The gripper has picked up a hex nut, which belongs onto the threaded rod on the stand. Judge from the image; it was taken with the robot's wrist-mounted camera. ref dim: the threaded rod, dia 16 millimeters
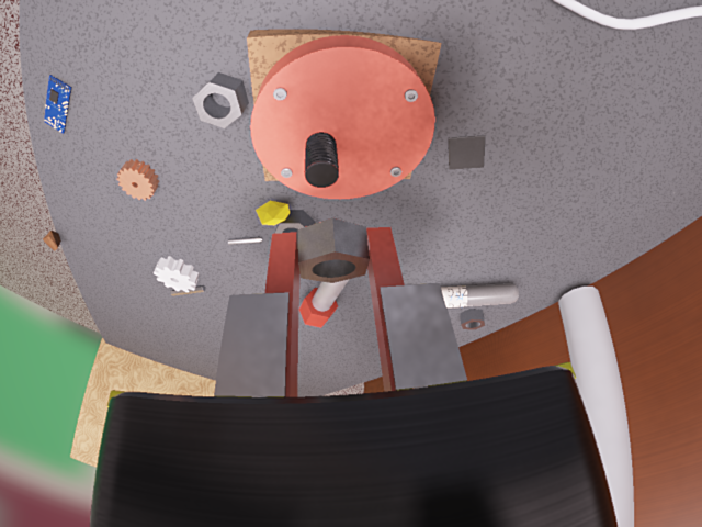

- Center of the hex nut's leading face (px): (331, 237)
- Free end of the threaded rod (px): (321, 176)
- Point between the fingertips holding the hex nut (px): (332, 244)
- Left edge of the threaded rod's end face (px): (305, 176)
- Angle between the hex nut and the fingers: 19 deg
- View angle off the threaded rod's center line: 41 deg
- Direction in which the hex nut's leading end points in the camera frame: [-0.09, -0.91, 0.41]
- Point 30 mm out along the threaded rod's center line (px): (323, 226)
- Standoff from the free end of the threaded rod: 32.0 mm
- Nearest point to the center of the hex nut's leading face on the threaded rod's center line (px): (323, 230)
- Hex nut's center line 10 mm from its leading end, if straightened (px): (332, 258)
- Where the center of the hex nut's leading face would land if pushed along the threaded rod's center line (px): (328, 182)
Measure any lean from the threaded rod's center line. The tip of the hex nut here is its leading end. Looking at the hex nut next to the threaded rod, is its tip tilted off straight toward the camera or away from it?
Its tip is tilted off toward the camera.
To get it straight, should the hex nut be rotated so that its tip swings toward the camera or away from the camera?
Away from the camera
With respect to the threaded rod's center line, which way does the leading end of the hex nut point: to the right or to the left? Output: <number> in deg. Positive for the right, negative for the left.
-1
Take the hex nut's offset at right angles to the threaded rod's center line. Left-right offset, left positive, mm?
-2.9 mm
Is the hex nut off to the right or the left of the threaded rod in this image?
The right
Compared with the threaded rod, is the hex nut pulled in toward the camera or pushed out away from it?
Pushed out
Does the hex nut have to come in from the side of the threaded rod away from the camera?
Yes
